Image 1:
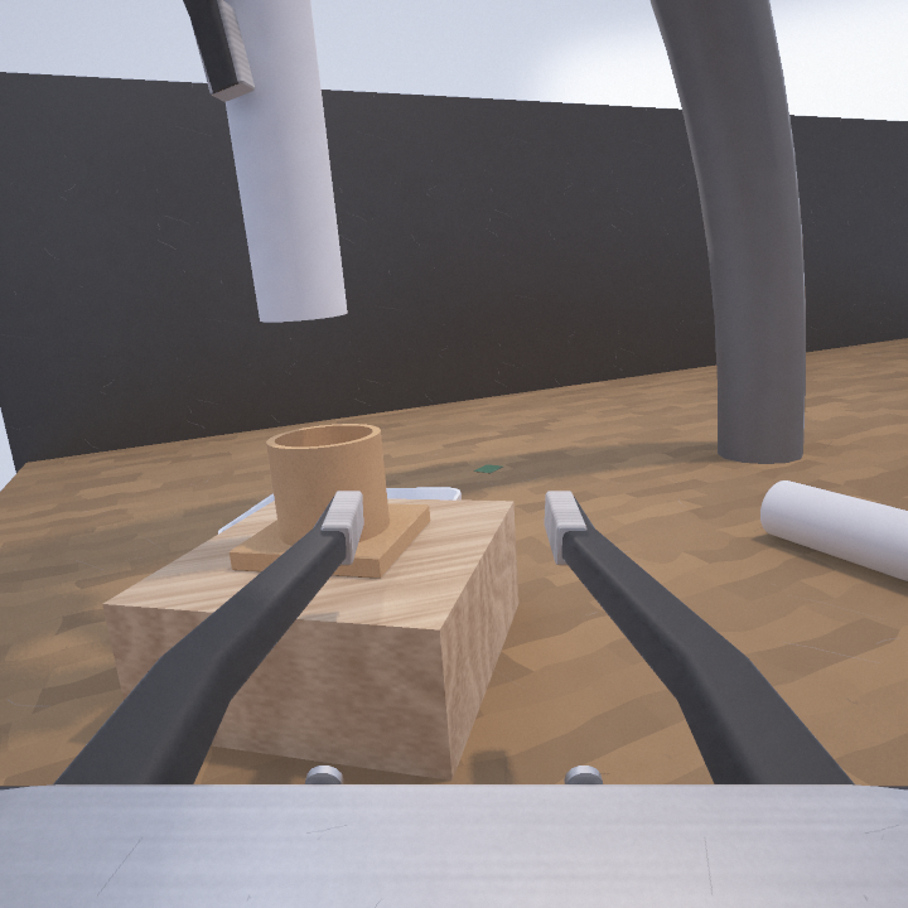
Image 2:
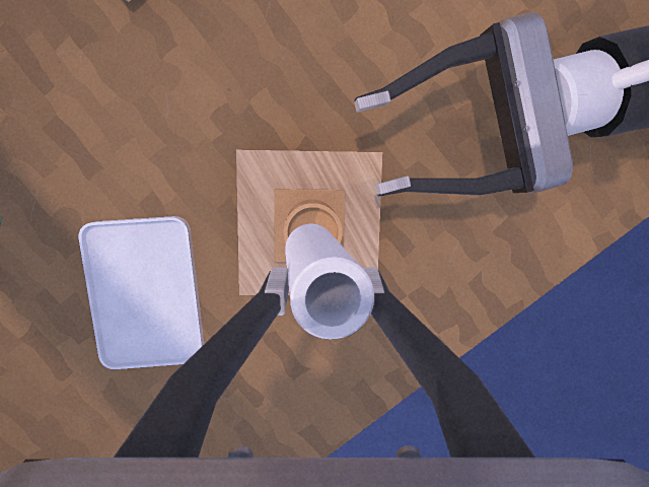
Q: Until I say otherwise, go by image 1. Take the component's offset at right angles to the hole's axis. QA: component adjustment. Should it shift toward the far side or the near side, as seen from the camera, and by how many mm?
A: Near side, 3.8 mm
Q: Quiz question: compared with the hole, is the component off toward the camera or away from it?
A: Away from it
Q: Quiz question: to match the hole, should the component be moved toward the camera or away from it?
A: Toward it
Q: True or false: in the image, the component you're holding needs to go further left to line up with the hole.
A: False
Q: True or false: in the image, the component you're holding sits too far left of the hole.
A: True
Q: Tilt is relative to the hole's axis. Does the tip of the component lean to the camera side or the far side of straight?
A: It leans to the far side, by 4°.
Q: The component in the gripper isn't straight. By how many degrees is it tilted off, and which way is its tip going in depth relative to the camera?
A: 4°, tip away from the camera
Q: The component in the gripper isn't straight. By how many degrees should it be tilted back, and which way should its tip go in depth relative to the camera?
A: 4°, tip toward the camera
